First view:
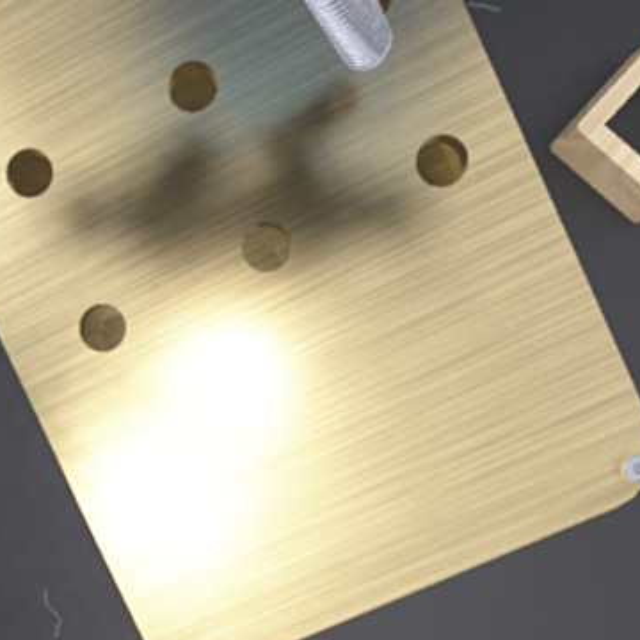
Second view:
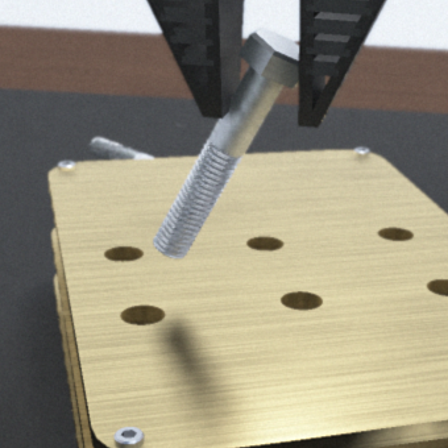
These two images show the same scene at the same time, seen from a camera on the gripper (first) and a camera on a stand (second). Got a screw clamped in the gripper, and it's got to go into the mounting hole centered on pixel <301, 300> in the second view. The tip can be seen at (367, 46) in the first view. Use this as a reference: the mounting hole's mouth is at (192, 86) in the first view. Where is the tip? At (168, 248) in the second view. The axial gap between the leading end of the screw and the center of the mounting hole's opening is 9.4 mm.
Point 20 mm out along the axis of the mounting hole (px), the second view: (305, 213)
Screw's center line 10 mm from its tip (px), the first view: (349, 13)
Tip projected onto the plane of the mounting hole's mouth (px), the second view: (169, 288)

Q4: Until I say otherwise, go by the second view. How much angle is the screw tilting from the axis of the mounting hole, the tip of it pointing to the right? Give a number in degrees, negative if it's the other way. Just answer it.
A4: -26

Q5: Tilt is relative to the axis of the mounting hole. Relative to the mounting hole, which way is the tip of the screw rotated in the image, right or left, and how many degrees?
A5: Left, 26 degrees
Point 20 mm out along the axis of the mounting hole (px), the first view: (184, 22)
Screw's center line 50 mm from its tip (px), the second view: (280, 50)
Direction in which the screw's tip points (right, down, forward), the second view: [-0.49, 0.77, 0.41]
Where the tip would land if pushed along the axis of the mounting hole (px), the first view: (355, 74)

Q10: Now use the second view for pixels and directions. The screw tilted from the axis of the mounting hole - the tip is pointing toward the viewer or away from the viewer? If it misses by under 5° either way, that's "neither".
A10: Away

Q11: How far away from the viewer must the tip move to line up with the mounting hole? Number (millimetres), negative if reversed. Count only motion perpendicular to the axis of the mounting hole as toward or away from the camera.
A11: -5.3

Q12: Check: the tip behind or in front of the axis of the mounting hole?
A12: Behind
